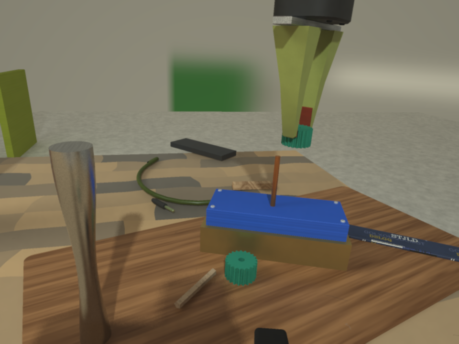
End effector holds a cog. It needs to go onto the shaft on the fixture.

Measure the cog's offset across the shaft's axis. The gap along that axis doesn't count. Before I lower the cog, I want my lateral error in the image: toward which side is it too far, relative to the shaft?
The right.
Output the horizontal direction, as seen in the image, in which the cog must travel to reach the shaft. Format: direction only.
left
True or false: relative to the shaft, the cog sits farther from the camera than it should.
True
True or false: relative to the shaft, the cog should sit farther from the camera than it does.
False
